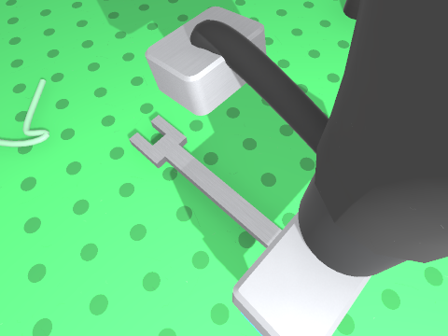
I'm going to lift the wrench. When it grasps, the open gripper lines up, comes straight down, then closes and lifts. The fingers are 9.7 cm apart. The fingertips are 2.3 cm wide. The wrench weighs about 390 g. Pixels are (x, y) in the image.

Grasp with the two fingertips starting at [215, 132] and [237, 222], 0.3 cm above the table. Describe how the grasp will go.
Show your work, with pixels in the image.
Way in: a finger hits the wrench at [238, 220].
Answer: A finger hits the wrench on the way in.
